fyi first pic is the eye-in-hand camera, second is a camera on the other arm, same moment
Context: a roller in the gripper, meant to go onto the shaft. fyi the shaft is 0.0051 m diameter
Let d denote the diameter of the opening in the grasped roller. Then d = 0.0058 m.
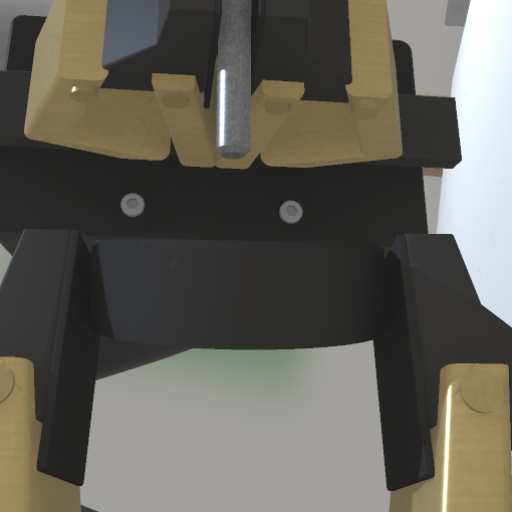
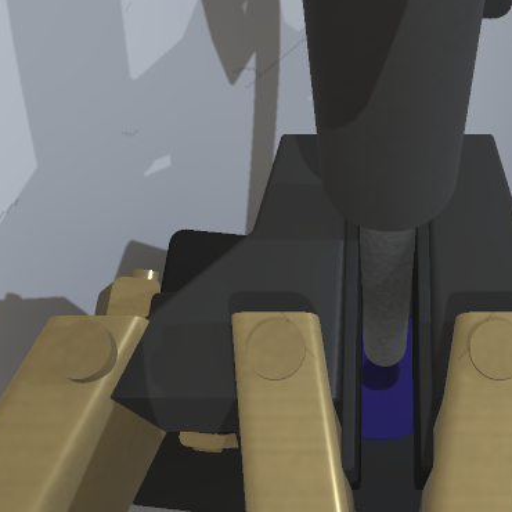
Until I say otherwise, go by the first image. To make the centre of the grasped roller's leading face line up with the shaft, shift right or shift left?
left
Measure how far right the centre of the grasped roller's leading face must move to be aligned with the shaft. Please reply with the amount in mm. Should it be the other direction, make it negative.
-0.8
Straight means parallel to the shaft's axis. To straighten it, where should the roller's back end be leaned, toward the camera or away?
It should be leaned toward the camera.
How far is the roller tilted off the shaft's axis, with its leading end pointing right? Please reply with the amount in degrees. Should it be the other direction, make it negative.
0
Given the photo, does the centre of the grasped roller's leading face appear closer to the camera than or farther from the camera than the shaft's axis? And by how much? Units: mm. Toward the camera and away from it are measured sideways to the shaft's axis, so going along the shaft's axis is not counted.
closer, 1.1 mm
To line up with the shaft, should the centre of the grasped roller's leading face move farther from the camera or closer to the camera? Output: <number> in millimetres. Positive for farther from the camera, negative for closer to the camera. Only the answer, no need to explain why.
1.1
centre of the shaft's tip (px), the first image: (233, 155)
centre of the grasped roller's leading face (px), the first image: (237, 241)
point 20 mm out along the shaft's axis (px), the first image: (231, 291)
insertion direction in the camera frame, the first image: [0.01, -0.98, 0.22]
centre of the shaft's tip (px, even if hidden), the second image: (384, 347)
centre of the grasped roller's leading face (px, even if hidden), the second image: (378, 370)
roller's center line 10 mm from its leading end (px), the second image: (377, 403)
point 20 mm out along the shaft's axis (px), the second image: (383, 394)
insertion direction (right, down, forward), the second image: [0.01, -0.57, -0.82]
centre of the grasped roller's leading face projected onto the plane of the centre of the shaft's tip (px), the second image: (378, 337)
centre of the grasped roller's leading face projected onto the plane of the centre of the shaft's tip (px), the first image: (238, 153)
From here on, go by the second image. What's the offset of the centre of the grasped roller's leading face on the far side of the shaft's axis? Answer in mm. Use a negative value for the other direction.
1.2
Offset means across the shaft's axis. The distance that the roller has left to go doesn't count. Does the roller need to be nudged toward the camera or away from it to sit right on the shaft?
Toward it
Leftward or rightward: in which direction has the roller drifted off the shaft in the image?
Leftward
